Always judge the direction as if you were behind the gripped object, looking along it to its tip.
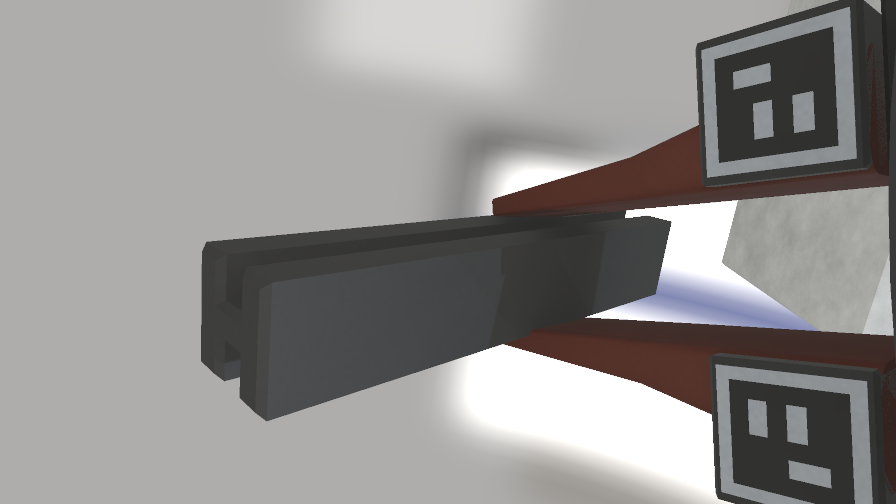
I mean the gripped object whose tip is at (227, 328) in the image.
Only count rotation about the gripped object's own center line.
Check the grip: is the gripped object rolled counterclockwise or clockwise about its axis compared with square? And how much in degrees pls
18° counterclockwise
